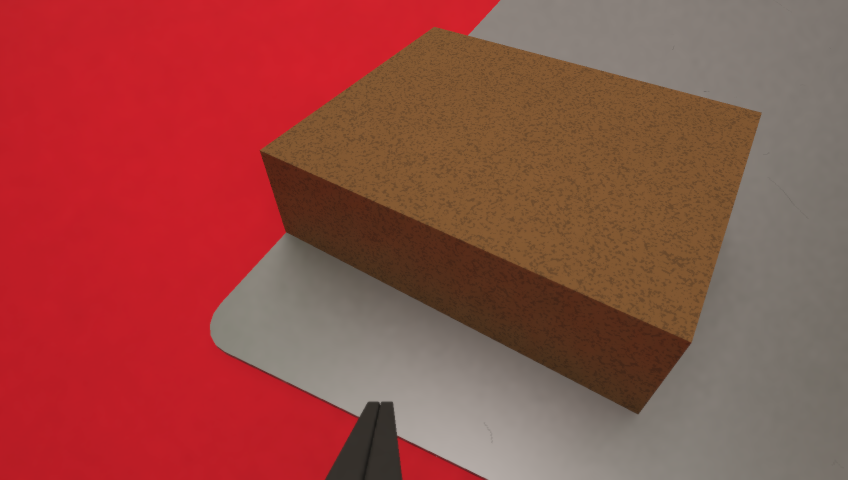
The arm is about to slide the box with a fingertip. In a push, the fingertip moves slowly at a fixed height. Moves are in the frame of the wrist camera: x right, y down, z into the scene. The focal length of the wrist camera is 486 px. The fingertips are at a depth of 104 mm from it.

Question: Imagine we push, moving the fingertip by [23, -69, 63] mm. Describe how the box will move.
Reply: It slides, and turns clockwise by about 25° (seen from above).

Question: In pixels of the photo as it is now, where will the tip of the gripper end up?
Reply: [466, 161]

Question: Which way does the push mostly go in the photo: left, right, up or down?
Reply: up

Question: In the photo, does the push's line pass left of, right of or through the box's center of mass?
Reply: Left of it
